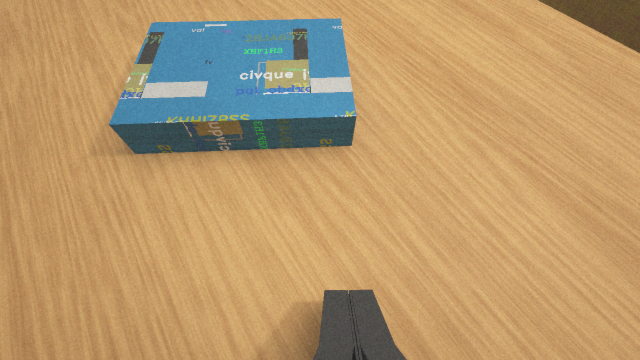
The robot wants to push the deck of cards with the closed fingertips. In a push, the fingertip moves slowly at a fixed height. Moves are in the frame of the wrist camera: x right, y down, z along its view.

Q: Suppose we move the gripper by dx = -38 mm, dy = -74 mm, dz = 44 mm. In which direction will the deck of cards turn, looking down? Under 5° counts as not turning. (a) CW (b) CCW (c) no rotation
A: c
